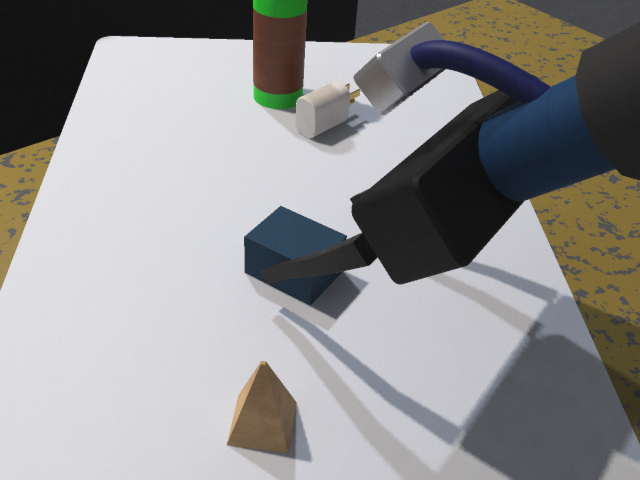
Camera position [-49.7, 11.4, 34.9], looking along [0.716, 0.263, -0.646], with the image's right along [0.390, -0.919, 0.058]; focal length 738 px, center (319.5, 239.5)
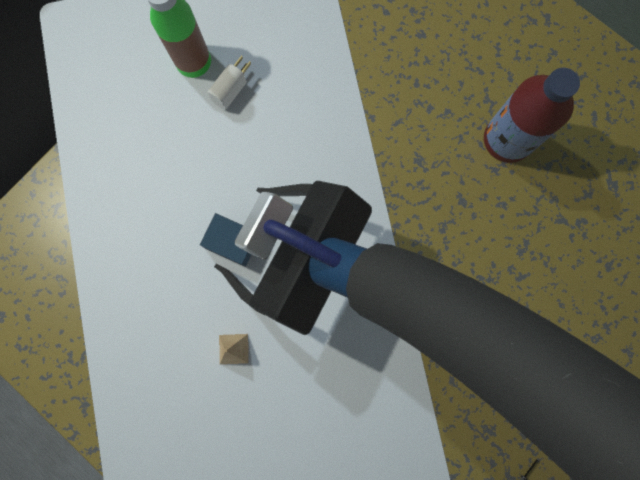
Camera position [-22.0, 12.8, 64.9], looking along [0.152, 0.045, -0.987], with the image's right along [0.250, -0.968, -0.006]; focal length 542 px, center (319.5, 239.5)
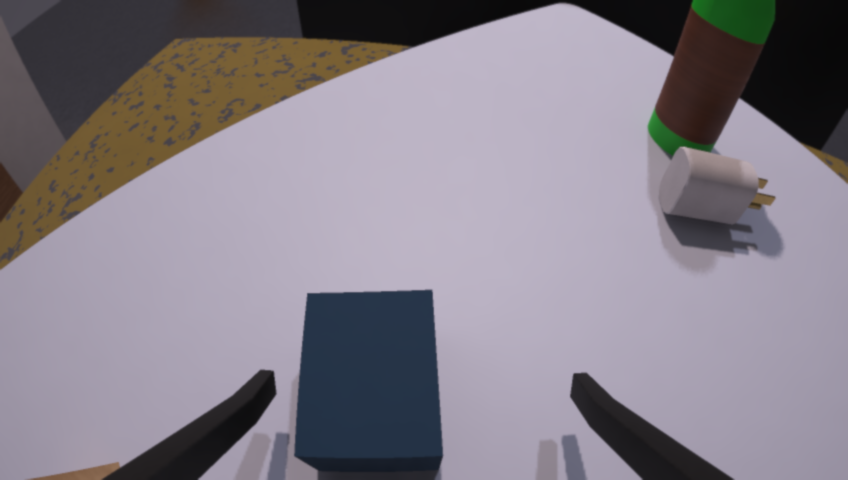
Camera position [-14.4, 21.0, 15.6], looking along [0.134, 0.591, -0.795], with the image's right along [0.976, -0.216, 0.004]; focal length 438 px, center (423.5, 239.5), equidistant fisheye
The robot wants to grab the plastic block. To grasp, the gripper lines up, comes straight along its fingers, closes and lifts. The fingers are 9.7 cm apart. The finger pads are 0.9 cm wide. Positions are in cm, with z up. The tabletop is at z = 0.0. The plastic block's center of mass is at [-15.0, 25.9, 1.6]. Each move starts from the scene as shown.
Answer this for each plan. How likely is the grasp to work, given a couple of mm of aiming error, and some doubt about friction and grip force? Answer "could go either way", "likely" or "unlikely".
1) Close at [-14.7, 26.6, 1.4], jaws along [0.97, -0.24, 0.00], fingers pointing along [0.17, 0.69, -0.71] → likely
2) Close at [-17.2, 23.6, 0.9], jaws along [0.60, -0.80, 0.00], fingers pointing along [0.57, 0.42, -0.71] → unlikely
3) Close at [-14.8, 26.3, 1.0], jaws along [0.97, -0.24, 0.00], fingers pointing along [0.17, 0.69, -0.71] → likely
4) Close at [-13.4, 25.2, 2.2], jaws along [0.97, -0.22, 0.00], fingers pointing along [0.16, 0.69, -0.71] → likely
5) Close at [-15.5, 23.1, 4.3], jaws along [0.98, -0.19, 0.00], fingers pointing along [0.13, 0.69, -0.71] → unlikely
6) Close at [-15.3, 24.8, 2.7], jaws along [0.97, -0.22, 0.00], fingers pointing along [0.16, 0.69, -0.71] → likely
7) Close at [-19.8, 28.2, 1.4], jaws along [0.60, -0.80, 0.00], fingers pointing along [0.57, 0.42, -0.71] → unlikely
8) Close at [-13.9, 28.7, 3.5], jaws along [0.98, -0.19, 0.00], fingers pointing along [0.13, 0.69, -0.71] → unlikely
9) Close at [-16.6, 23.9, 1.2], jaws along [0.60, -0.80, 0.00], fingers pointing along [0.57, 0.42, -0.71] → unlikely
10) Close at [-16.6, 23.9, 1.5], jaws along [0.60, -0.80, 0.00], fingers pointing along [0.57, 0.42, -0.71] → unlikely
